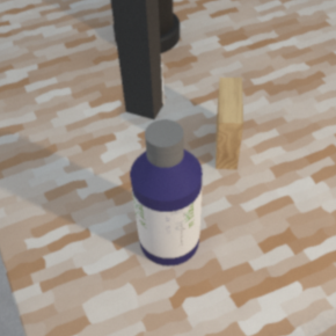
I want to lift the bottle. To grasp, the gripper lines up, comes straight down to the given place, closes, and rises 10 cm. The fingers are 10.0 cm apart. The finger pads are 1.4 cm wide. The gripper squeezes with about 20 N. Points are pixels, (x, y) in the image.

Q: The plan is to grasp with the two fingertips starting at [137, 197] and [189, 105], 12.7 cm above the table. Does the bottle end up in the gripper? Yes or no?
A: Yes
